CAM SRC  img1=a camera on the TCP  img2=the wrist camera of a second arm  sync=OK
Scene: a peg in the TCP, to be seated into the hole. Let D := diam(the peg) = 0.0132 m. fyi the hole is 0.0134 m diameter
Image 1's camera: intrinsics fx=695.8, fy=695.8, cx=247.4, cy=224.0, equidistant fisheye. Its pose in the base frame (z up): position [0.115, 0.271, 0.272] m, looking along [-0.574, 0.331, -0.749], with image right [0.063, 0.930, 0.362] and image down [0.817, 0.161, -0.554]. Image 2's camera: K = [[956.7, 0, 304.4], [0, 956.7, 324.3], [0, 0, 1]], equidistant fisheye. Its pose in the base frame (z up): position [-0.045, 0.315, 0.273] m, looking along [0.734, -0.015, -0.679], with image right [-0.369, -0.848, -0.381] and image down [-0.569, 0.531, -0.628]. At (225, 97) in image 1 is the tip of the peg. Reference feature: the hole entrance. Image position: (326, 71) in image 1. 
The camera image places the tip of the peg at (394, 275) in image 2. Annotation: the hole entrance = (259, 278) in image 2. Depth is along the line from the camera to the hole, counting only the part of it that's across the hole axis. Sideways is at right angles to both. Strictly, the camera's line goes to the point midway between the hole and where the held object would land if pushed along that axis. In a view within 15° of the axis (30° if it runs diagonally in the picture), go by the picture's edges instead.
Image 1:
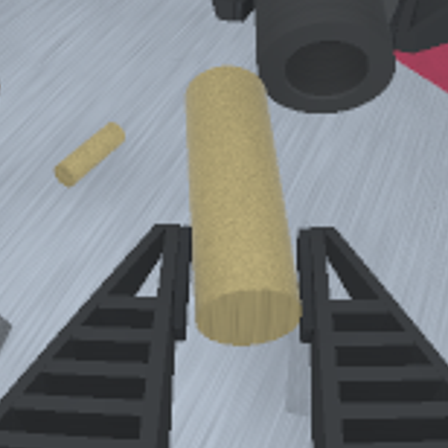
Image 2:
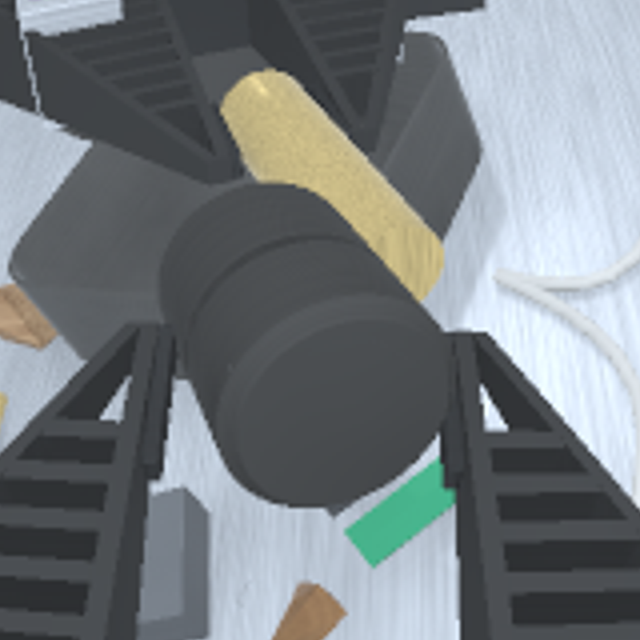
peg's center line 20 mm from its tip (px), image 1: (235, 189)
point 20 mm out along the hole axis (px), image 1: (338, 177)
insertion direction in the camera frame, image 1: [-0.02, -0.88, 0.48]
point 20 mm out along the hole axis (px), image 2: (214, 206)
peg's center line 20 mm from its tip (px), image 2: (322, 185)
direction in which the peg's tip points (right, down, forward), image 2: [0.40, 0.62, -0.68]
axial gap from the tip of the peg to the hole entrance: 1.5 mm
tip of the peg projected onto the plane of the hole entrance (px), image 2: (399, 281)
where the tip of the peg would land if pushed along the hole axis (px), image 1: (225, 90)

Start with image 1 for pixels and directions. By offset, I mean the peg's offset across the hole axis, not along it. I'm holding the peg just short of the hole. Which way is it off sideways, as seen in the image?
Left.

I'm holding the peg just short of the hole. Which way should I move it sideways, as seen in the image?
Right.

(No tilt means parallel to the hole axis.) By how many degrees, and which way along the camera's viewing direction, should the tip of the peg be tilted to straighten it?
10° toward the camera

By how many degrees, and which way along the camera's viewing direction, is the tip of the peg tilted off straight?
10° away from the camera

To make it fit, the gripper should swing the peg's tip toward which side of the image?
Right

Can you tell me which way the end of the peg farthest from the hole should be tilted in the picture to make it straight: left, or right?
Left

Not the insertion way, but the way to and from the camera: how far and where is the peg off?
3.5 mm too far from the camera

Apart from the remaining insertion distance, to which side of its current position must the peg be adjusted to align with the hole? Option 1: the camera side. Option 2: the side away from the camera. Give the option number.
1
